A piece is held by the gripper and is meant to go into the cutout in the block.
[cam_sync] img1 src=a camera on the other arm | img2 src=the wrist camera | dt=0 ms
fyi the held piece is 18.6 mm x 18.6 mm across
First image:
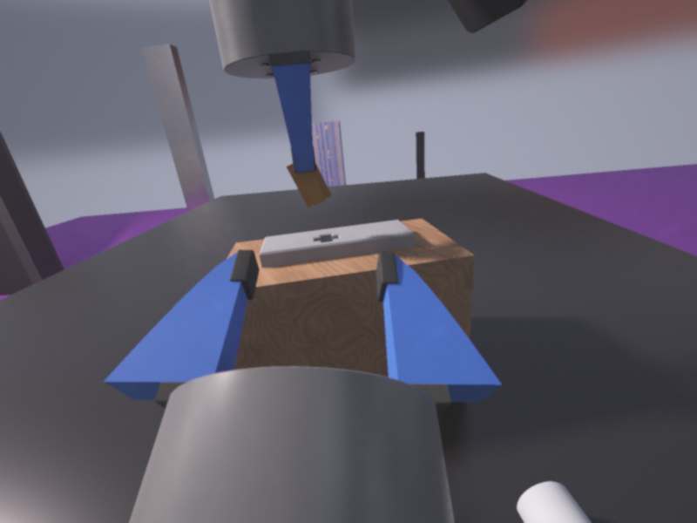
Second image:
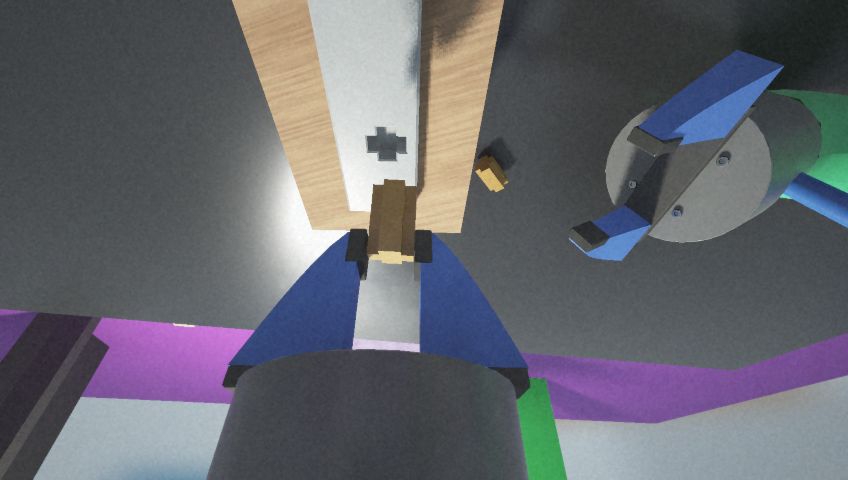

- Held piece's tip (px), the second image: [395, 189]
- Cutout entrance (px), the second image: [386, 144]
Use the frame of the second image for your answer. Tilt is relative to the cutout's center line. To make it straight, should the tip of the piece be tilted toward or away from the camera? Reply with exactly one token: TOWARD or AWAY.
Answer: AWAY
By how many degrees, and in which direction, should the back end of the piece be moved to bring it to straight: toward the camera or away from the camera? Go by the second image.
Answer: 20°, toward the camera
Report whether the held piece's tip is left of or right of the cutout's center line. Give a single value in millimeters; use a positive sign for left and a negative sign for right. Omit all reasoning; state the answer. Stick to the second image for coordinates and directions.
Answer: -5.8
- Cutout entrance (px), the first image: [326, 237]
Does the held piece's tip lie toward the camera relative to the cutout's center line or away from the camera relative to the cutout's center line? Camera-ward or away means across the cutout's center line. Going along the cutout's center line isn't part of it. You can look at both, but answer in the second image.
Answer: Away
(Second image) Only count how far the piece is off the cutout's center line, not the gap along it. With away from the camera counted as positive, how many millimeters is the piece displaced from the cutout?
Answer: 1.1 mm
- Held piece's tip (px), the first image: [319, 200]
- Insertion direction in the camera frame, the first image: [0.10, 0.92, 0.38]
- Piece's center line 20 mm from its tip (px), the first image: [306, 174]
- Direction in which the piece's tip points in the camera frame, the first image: [0.43, 0.83, 0.36]
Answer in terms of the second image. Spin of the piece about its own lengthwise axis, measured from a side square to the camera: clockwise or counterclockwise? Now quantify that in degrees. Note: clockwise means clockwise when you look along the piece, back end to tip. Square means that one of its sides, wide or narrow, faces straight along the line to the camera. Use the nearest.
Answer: Counterclockwise, 5 degrees
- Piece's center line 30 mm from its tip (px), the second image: [390, 256]
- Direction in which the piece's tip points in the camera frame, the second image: [0.04, -0.95, 0.31]
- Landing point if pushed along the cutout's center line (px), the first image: [324, 240]
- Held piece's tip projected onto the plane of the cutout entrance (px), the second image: [398, 147]
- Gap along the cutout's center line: 29.4 mm
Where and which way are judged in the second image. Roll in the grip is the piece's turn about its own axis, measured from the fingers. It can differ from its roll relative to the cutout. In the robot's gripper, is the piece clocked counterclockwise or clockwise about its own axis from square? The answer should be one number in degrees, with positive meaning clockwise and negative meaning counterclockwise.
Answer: 0
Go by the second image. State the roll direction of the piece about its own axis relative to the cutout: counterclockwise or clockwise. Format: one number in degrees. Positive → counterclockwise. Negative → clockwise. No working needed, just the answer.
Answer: 0
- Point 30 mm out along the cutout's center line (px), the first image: [321, 198]
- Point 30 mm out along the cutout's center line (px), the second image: [382, 187]
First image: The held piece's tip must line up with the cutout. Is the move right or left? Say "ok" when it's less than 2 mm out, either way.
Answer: ok
